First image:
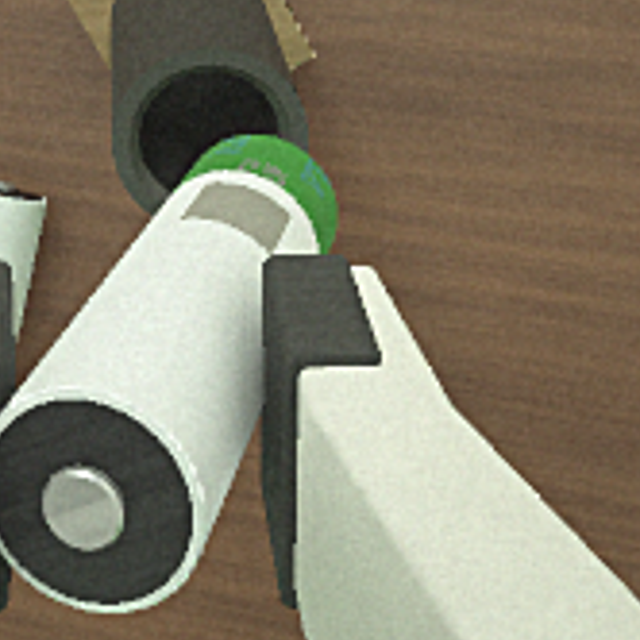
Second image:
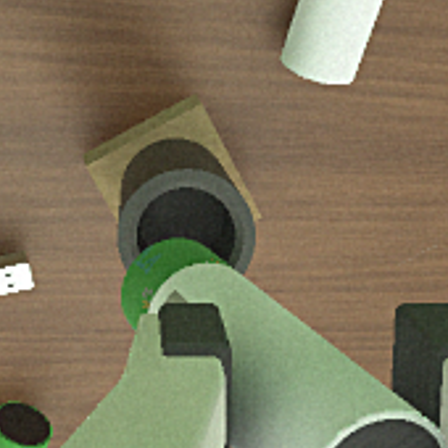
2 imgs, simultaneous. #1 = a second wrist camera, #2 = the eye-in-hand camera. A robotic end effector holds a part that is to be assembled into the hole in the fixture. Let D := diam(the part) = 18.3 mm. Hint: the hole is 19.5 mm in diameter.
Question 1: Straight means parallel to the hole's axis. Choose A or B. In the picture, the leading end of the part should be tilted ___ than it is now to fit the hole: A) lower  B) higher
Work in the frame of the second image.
A
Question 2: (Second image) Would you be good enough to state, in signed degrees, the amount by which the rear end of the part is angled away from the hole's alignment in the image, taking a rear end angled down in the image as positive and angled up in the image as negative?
+5°
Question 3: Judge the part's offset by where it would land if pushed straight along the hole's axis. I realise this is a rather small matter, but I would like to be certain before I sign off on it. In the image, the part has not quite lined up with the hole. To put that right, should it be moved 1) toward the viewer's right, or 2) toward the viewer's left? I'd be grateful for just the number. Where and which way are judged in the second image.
1
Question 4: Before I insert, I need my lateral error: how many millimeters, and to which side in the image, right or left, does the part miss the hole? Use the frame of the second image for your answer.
3.9 mm, left
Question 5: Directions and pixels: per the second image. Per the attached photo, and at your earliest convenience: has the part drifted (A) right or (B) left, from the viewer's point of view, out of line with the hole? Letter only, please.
B
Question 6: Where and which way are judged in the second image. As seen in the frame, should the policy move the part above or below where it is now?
Above
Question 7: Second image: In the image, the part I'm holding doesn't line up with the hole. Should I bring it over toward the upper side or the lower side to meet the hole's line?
upper
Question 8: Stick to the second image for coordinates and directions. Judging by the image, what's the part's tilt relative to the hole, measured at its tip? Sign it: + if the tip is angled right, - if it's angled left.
-18°
